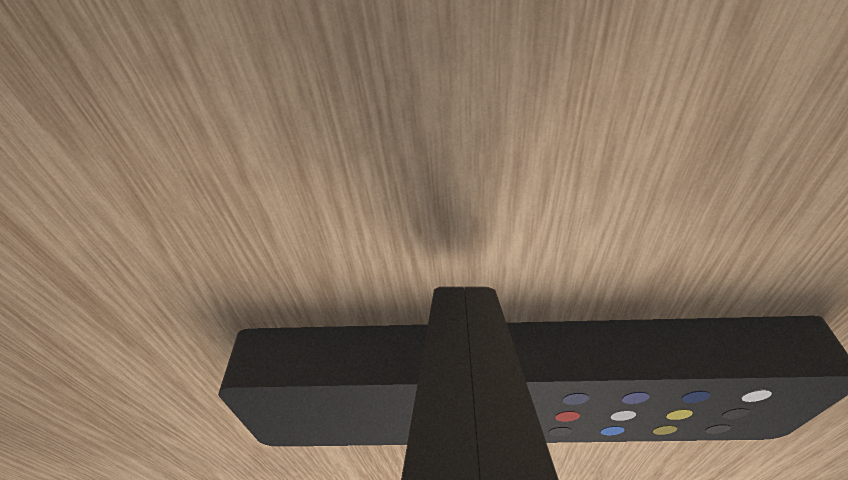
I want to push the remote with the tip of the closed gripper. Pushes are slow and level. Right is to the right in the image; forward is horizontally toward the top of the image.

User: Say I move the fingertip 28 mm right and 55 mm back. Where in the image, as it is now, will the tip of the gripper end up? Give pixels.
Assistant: (538, 398)

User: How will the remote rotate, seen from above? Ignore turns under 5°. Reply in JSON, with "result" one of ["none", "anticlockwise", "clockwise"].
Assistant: {"result": "none"}
